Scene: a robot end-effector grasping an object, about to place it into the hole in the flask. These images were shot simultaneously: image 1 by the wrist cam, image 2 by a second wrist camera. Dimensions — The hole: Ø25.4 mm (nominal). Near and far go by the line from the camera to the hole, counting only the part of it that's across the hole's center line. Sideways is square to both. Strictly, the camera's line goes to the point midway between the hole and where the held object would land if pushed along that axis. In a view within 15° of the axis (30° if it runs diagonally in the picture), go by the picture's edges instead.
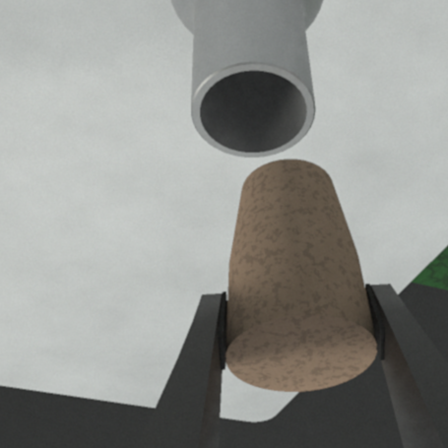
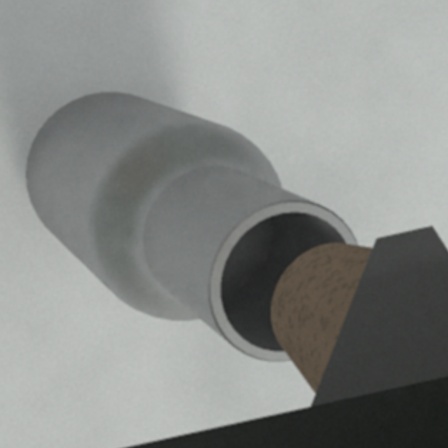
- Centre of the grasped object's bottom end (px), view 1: [287, 191]
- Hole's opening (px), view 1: [253, 114]
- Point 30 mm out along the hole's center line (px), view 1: [258, 208]
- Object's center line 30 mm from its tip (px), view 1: [298, 314]
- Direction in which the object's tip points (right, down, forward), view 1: [-0.07, -0.78, 0.63]
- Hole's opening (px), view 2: [289, 282]
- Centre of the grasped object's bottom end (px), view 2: [330, 305]
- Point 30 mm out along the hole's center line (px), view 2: [368, 330]
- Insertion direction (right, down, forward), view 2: [-0.51, -0.23, 0.83]
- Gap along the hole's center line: 0.0298 m
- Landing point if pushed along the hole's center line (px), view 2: [256, 260]
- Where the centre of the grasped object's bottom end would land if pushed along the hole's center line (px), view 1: [279, 97]

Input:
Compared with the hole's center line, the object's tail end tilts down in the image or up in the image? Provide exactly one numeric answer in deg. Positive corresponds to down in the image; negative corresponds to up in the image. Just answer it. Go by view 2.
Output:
0.0

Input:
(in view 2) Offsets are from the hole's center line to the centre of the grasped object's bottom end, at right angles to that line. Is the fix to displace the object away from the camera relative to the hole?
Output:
Yes

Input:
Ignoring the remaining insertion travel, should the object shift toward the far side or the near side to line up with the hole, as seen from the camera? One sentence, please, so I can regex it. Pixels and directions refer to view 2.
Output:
It should shift toward the far side.
